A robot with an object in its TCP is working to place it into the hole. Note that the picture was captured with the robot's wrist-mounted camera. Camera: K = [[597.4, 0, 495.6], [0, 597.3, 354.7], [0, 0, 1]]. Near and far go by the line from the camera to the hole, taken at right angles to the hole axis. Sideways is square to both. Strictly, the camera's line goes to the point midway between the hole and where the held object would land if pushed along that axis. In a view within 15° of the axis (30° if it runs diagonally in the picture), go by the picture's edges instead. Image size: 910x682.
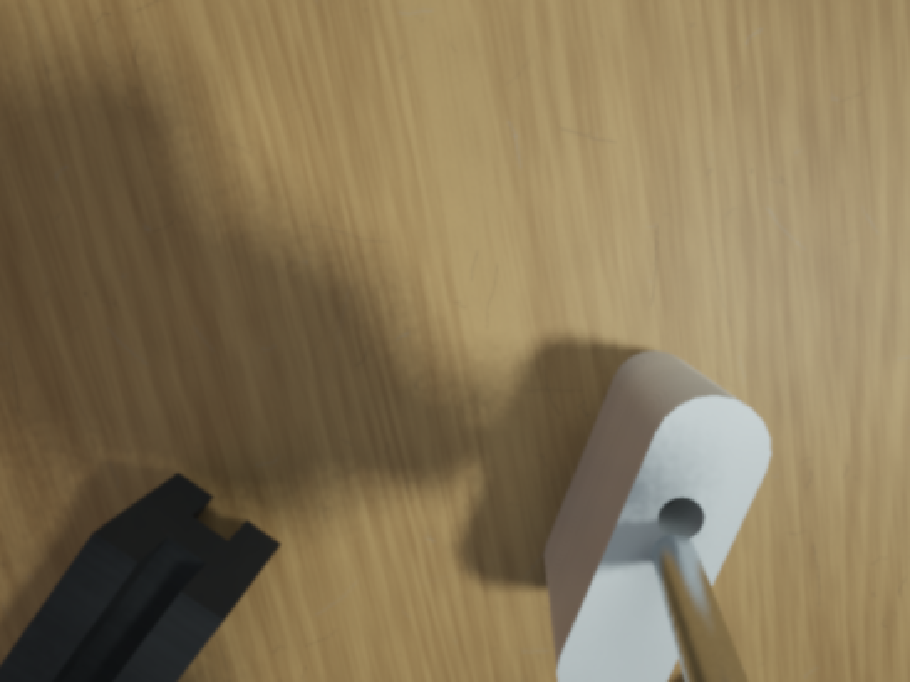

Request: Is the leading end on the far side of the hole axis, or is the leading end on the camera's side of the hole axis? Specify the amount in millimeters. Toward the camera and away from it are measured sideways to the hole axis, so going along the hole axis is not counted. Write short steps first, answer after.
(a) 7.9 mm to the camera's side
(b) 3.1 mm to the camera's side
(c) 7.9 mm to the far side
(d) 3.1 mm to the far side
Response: Leading end at (673, 553), hole at (681, 519)
Gap along the axis ≈ 3.9 mm
Pushed straight in, it lands at (667, 542)
Its miss has a component of 15.2 px away from the camera
Scale that way ≈ 4.94 px/mm
Offset = 15.2 / 4.94 = 3.1 mm
Answer: d

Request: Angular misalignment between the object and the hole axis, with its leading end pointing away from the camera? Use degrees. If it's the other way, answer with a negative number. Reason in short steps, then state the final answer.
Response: If it were straight, the object would be seen about 32° from end-on
It's seen about 39° from end-on
Its rear end leans 39 - 32 = 7° away from the camera, so its leading end points towards the camera
Answer: -7

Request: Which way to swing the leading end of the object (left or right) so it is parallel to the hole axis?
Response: Left

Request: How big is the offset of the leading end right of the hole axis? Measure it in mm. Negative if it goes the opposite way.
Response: -4.3
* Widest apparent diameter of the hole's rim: 47 px
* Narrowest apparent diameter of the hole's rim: 43 px
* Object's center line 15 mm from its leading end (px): (694, 614)
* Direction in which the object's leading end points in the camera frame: [0.06, -0.33, 0.94]
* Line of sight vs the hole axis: 30°
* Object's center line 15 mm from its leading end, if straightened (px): (699, 602)
